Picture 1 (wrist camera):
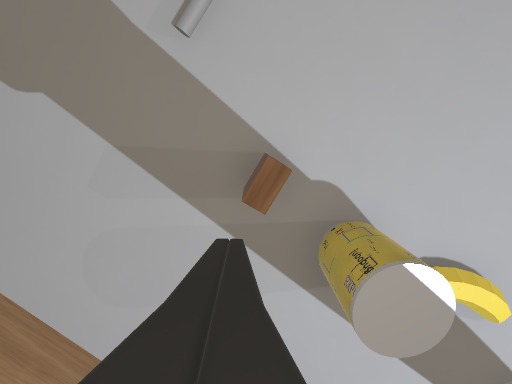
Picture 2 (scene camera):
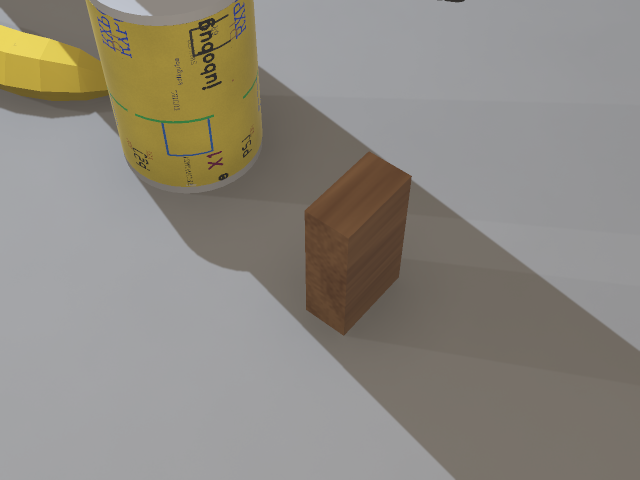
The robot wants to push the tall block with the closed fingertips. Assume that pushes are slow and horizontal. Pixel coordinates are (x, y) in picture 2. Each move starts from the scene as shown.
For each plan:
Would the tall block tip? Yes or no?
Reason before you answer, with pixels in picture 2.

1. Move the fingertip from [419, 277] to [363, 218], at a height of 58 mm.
Center of mass: [355, 246]
The push is 58 mm up, and the edge of the base is 12 mm past the center of mass.
Tipping takes table friction over about 0.2, and most tables have more.
Answer: Yes

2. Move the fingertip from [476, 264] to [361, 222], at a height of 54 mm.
Center of mass: [355, 246]
The push is 54 mm up, and the edge of the base is 11 mm past the center of mass.
Tipping takes table friction over about 0.2, and most tables have more.
Answer: Yes
